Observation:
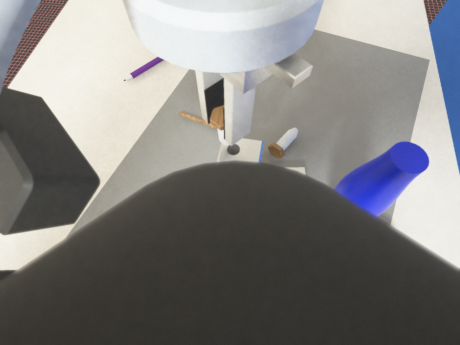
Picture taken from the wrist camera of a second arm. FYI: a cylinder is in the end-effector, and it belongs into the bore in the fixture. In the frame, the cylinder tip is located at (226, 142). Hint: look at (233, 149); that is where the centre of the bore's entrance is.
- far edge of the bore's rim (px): (232, 143)
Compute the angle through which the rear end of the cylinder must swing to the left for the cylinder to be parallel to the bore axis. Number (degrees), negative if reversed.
-1
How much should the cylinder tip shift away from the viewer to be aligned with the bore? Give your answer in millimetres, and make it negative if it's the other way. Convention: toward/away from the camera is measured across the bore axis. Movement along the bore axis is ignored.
-3.6
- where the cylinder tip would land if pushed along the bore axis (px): (226, 146)
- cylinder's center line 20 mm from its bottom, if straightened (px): (225, 128)
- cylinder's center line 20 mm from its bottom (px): (224, 129)
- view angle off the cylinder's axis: 31 degrees
